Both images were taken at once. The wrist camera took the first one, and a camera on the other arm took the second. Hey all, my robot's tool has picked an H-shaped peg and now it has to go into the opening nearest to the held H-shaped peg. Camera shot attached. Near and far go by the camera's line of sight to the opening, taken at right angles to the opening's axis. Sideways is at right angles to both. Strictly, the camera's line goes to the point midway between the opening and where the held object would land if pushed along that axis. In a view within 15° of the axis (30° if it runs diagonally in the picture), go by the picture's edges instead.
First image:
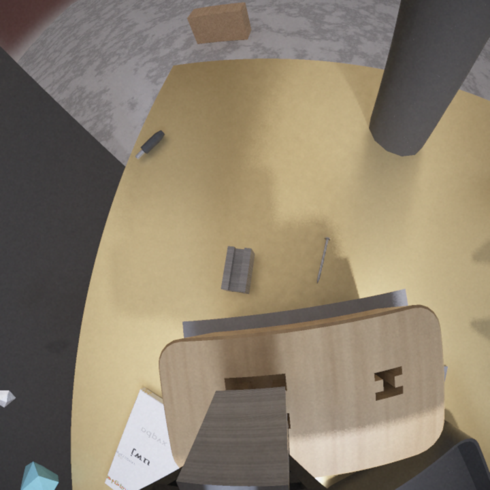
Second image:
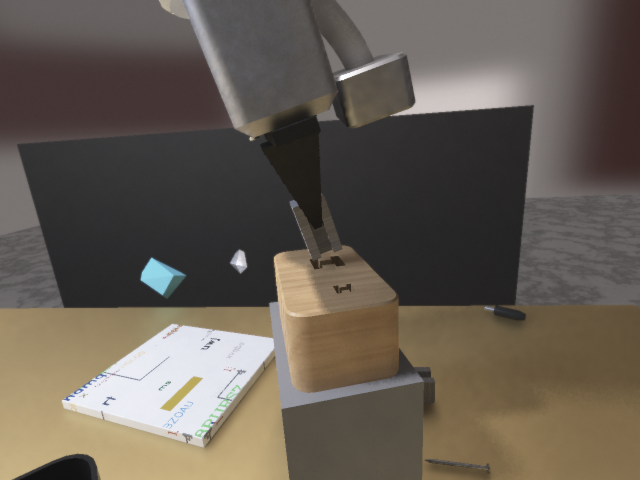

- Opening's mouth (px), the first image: (257, 404)
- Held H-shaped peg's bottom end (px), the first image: (253, 416)
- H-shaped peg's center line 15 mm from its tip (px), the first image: (248, 452)
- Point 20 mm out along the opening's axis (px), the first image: (245, 430)
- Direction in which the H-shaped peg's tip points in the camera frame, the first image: [0.12, 0.00, 0.99]
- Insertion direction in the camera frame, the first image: [0.19, 0.27, 0.94]
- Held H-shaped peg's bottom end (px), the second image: (324, 249)
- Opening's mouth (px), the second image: (326, 262)
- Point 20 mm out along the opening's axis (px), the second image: (324, 230)
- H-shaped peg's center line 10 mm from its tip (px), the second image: (319, 235)
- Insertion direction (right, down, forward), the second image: [0.06, 0.96, 0.27]
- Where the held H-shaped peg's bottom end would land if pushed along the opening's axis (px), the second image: (325, 262)
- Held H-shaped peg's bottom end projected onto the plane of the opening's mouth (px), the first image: (257, 406)
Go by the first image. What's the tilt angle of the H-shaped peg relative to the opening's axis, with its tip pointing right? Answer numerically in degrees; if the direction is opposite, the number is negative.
-9
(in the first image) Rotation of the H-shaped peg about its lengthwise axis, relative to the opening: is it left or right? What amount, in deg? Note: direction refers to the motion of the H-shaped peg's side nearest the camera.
1 deg right
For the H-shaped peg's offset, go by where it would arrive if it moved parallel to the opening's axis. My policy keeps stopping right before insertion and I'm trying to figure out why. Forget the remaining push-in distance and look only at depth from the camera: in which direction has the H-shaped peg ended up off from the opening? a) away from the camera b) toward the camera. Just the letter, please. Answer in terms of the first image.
a
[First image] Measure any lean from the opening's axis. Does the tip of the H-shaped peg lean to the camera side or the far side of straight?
It leans to the camera side, by 14°.
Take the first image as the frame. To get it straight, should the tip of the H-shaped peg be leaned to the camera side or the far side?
Lean it 14° to the far side.
